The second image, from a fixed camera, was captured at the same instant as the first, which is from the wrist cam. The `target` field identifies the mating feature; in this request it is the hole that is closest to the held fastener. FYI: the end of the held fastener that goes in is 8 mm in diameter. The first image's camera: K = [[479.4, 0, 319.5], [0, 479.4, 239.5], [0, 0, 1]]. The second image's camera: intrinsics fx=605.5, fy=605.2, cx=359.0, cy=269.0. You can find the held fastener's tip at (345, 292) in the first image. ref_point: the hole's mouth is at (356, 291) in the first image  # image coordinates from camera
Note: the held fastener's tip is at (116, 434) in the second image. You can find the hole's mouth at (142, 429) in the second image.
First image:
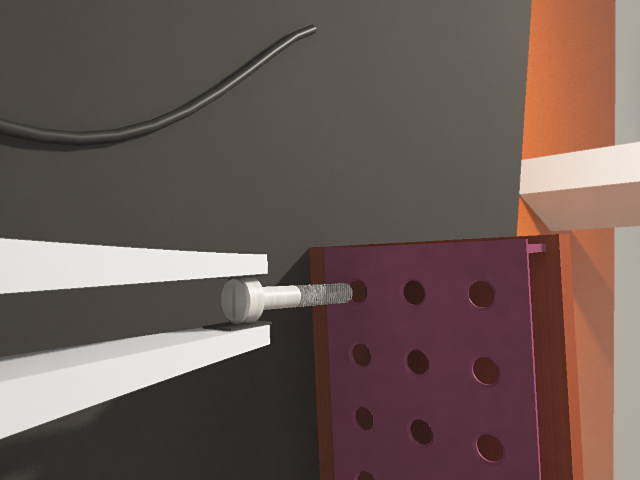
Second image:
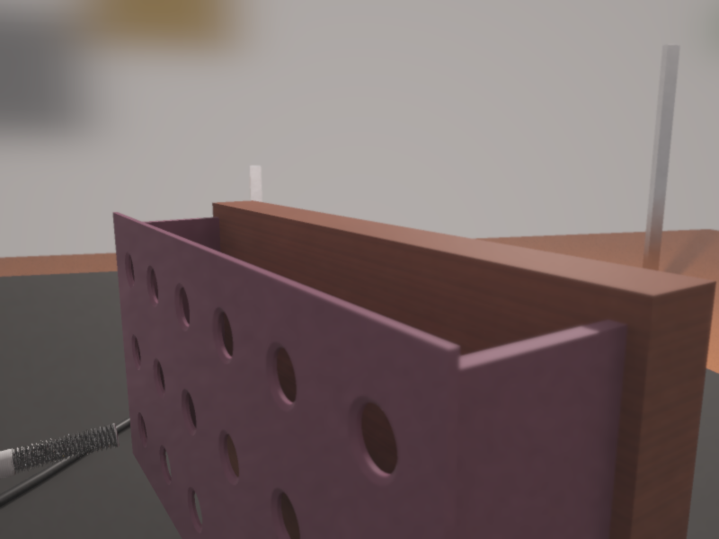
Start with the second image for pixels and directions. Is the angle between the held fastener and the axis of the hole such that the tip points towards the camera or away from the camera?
Towards

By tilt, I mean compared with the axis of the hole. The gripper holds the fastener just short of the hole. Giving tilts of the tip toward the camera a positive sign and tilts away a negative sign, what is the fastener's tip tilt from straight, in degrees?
+4°
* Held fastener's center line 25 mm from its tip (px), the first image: (301, 295)
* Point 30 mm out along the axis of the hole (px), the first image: (308, 299)
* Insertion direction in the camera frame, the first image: [0.65, -0.01, 0.76]
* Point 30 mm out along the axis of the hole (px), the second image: (38, 455)
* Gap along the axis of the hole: 7.9 mm
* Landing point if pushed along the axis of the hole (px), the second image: (142, 428)
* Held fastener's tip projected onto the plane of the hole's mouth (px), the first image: (357, 291)

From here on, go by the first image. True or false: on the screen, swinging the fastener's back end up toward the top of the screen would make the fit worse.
True

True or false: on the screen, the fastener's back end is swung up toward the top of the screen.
True
